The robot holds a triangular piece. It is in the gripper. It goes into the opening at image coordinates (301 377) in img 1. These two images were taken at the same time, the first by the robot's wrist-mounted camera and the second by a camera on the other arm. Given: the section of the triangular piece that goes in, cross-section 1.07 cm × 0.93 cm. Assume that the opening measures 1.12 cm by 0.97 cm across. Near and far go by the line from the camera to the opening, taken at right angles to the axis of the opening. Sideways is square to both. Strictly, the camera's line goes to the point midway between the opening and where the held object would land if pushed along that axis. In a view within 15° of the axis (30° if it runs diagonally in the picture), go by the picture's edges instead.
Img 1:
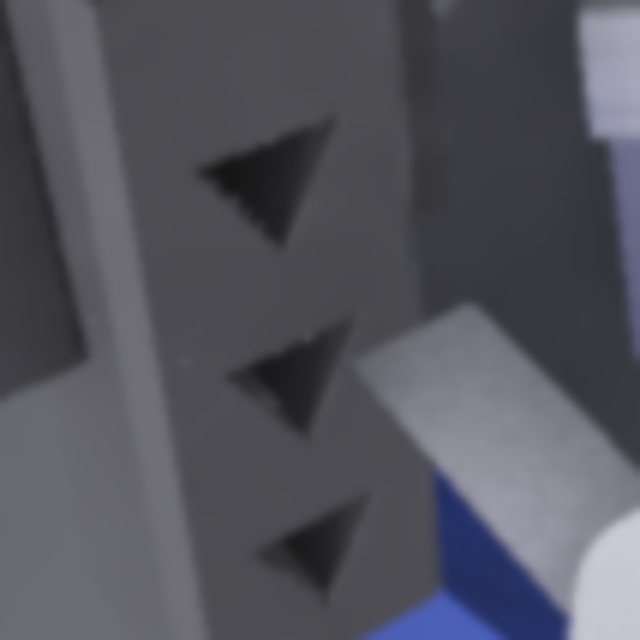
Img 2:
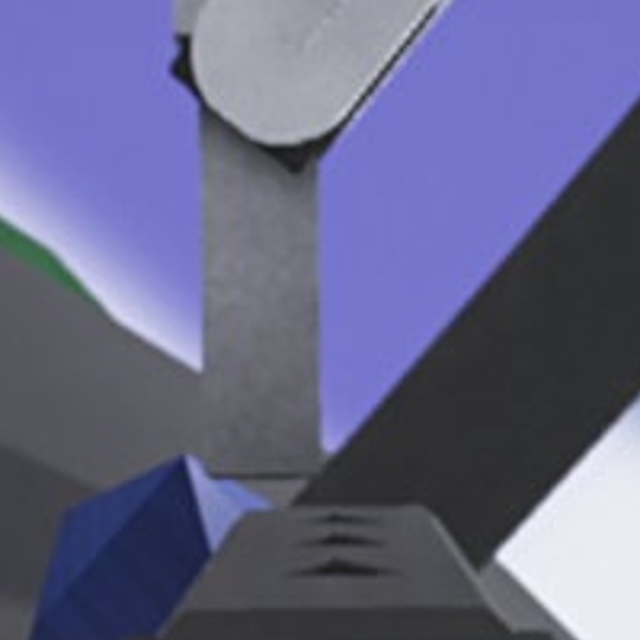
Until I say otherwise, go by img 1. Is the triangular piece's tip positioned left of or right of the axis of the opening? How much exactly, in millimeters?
6.9 mm right
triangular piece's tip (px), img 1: (410, 358)
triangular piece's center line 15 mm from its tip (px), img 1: (524, 483)
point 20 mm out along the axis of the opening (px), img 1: (441, 533)
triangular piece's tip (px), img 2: (263, 479)
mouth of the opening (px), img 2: (331, 540)
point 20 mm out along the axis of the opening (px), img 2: (329, 331)
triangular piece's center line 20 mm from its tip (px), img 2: (261, 265)
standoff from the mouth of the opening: 6.2 mm
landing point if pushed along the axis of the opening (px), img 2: (264, 545)
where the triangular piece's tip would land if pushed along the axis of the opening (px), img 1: (369, 316)
